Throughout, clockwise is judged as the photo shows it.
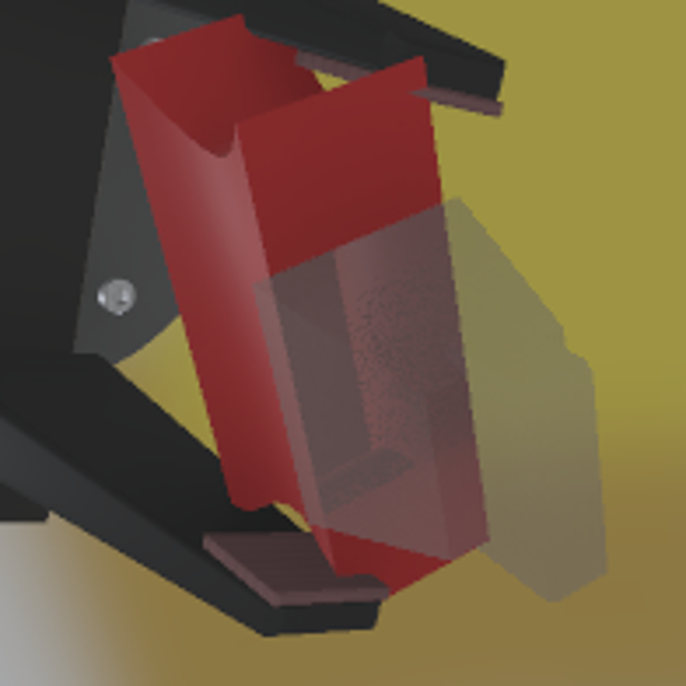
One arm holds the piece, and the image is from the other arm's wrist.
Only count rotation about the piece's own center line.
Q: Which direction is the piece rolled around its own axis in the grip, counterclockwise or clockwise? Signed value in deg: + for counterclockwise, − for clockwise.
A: 27.9
